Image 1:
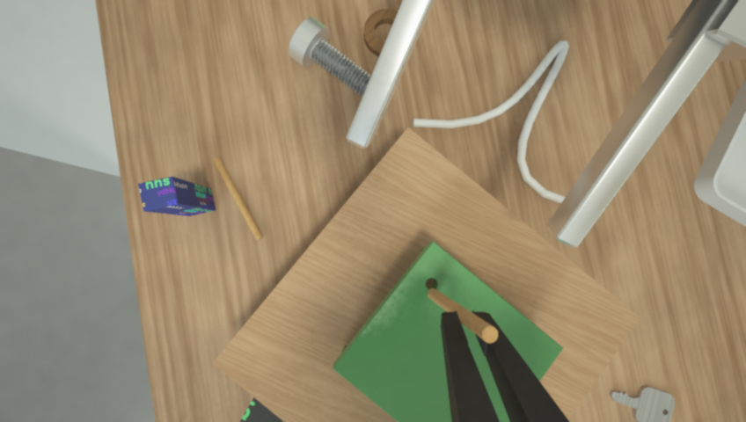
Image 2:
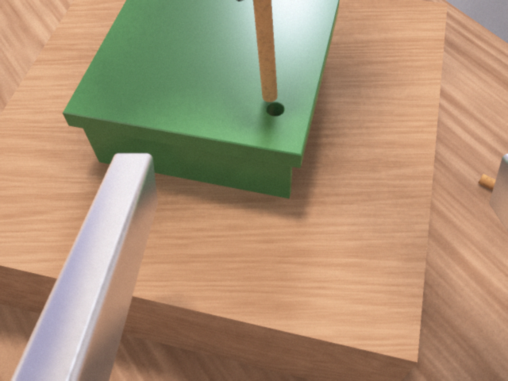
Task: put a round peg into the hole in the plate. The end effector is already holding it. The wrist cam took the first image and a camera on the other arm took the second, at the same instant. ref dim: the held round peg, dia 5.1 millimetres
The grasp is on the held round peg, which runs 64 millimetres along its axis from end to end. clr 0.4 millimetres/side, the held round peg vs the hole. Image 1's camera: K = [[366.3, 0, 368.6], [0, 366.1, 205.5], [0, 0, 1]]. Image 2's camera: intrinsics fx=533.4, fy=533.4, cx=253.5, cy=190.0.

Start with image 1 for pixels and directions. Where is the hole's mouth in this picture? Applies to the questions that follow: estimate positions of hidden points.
(431, 284)
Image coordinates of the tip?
(432, 293)
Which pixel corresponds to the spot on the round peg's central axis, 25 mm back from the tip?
(449, 305)
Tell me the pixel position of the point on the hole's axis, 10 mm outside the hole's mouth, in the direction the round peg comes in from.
(436, 287)
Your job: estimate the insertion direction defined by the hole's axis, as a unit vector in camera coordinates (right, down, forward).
[-0.06, 0.07, 1.00]
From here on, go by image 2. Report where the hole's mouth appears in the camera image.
(275, 109)
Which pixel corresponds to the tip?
(270, 97)
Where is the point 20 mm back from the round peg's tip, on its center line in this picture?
(266, 51)
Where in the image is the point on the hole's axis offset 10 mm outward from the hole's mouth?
(275, 88)
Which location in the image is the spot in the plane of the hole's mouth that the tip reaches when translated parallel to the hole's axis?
(270, 100)
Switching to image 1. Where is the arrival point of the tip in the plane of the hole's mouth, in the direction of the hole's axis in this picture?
(431, 293)
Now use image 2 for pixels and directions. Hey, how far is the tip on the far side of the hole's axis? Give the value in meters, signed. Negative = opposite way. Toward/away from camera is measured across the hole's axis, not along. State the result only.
0.0038
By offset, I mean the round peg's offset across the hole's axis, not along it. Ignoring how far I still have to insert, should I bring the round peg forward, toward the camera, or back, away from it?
I should bring it forward.
